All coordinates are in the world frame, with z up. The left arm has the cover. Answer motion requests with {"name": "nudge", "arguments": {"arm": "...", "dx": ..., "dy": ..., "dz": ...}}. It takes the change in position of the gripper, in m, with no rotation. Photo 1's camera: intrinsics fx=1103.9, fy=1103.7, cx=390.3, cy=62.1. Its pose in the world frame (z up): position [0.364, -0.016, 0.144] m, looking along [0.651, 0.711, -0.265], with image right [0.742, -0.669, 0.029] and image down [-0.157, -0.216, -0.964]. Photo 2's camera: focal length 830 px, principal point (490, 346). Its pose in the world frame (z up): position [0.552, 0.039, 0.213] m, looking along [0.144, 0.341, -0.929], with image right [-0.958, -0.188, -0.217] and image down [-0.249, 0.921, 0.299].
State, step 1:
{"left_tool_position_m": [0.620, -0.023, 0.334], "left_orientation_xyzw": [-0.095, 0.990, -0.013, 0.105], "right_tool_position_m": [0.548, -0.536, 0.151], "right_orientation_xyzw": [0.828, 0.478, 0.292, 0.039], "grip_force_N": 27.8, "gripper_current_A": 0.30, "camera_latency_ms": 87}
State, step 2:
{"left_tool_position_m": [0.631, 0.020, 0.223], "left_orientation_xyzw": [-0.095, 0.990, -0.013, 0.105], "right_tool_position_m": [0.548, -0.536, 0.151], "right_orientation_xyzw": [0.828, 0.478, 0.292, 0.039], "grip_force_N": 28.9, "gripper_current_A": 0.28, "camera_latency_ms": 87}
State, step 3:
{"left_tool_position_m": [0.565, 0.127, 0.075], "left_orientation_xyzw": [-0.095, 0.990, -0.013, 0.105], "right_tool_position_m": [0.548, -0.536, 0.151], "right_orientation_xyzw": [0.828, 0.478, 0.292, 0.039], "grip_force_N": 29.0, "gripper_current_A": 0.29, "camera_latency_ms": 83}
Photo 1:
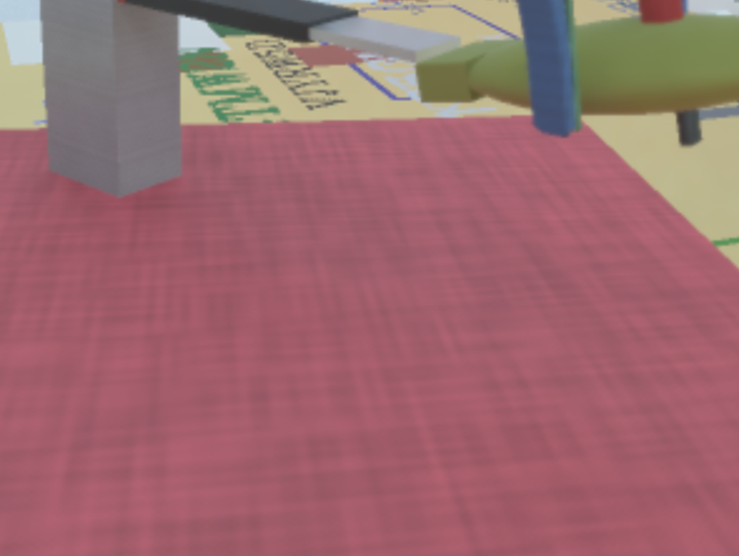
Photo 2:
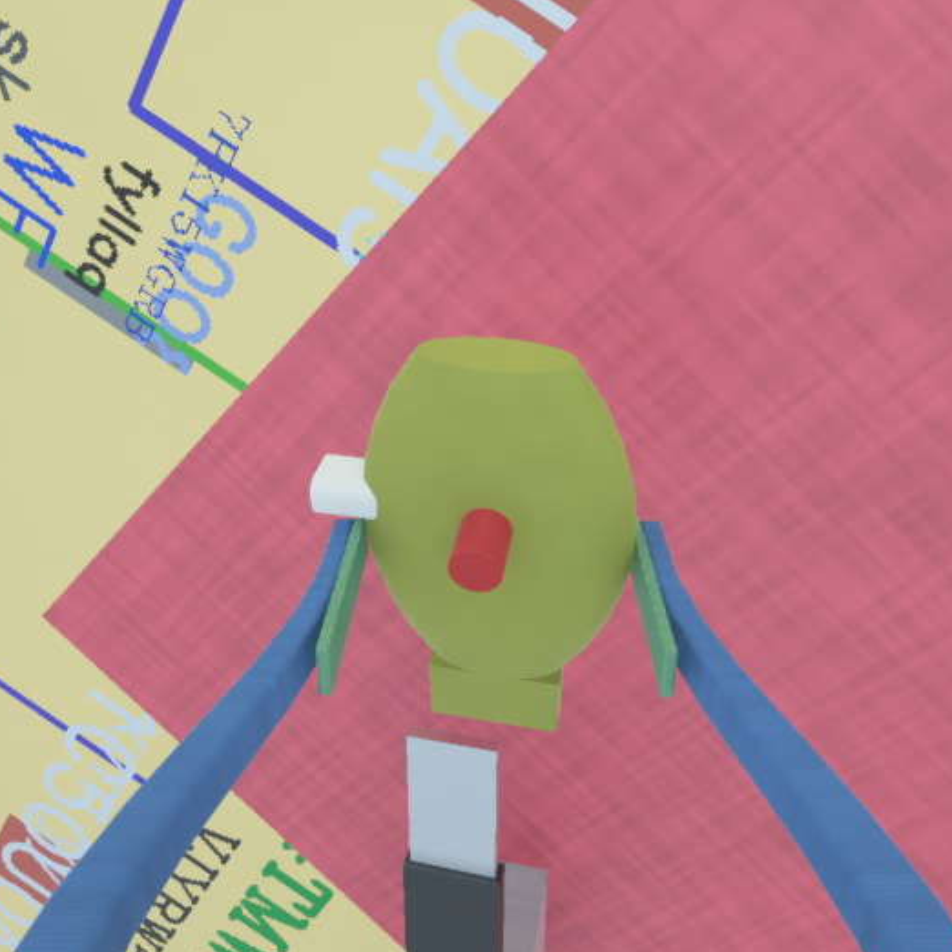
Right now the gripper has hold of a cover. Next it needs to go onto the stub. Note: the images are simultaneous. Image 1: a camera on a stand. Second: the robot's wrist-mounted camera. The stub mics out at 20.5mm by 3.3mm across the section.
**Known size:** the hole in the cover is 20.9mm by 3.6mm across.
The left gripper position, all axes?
[0.565, 0.127, 0.075]
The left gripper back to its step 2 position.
{"name": "nudge", "arguments": {"arm": "left", "dx": 0.066, "dy": -0.107, "dz": 0.148}}
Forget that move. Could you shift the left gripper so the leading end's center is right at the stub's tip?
{"name": "nudge", "arguments": {"arm": "left", "dx": 0.008, "dy": 0.012, "dz": 0.002}}
